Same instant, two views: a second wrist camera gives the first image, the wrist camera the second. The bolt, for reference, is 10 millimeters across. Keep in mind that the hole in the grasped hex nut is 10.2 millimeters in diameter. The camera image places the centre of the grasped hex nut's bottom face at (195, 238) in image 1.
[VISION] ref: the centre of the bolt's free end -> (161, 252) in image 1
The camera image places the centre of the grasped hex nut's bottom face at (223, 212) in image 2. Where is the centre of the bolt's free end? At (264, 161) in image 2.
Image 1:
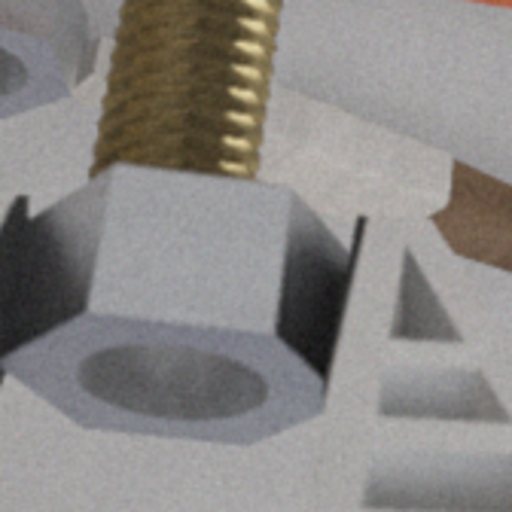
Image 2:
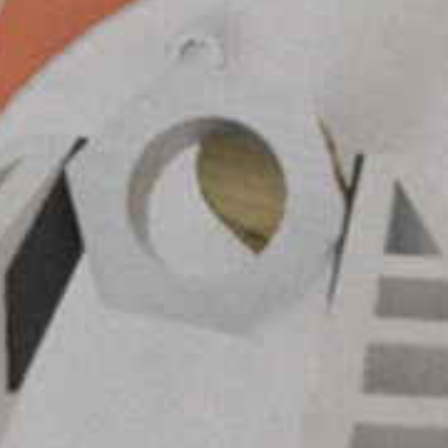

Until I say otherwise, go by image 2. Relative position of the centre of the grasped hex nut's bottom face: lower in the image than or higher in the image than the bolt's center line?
lower
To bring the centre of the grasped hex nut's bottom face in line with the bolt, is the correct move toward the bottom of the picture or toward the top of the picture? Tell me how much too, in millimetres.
3.6 mm up
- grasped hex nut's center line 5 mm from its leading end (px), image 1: (182, 322)
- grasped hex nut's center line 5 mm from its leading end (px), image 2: (213, 202)
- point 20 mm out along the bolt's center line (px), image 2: (229, 108)
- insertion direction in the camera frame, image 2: [-0.04, 0.31, 0.95]
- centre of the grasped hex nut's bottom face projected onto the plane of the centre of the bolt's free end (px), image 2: (224, 214)
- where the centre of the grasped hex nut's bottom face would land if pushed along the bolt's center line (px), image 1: (197, 225)
